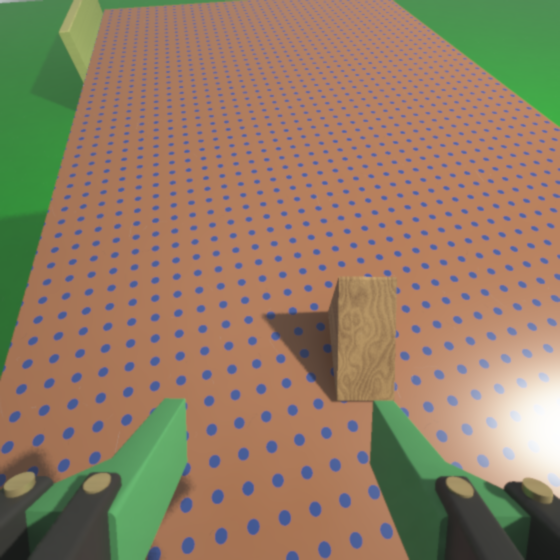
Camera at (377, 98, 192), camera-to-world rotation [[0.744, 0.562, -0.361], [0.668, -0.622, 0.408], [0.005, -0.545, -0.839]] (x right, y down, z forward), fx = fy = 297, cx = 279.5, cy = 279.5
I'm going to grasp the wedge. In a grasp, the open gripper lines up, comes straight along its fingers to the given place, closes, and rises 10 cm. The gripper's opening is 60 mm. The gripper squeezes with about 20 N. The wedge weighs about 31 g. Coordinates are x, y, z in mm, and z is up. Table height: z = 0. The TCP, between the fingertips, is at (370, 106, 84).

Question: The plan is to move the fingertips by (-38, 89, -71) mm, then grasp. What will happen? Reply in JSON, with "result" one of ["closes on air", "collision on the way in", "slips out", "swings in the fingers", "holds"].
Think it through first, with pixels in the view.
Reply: Open fingertips: (280, 295) and (366, 296)
Their height above the table: 13 mm
Way in: a finger hits the wedge at (381, 323).
Answer: {"result": "collision on the way in"}

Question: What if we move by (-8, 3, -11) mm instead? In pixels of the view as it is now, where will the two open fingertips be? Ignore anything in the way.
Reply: (186, 411) and (348, 412)

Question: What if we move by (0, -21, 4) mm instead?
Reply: (125, 489) and (335, 491)
